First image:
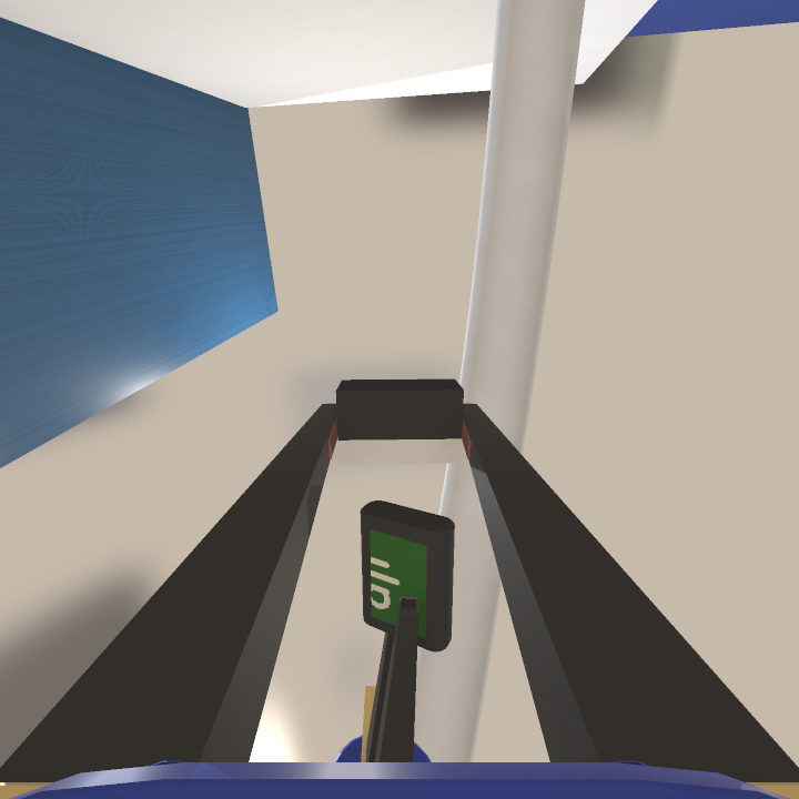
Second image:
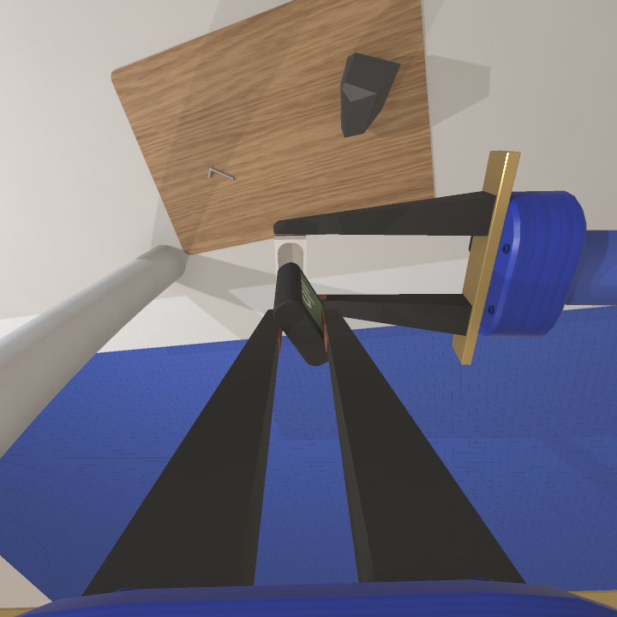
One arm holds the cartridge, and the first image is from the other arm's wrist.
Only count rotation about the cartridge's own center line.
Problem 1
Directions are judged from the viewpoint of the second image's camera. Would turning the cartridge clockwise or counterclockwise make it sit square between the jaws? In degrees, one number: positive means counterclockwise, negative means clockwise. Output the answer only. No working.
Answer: -30
